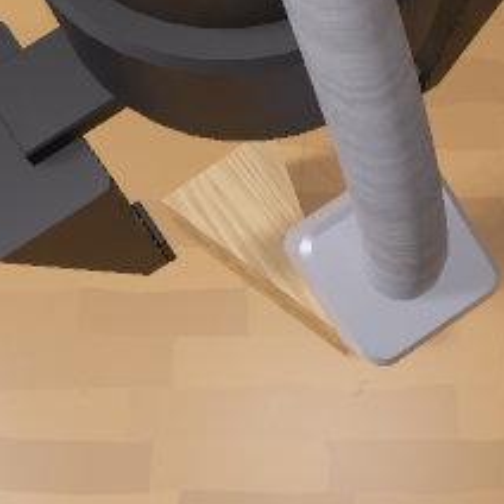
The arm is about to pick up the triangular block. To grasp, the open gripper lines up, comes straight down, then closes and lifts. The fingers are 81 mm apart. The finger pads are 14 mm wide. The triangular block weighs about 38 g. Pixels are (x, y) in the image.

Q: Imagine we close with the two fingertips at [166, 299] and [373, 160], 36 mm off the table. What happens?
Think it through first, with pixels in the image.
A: Way in: clear.
The fingers overlap it by 5 mm from their tips.
Width at the pads: 29 mm
Once gripped, the pads press on it about 15° from head-on.
Weight: about 38 g
Center of mass: [263, 236], 3 mm horizontally from the middle of where it's gripped
The pads can hold that.
Answer: It's held firmly, and lifts cleanly.
